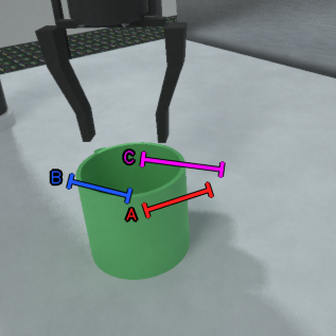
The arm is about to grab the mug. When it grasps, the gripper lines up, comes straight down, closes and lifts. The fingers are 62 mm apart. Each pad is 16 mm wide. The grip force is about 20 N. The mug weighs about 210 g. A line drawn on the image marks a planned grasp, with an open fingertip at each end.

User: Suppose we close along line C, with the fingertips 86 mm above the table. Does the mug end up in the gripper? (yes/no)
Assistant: no
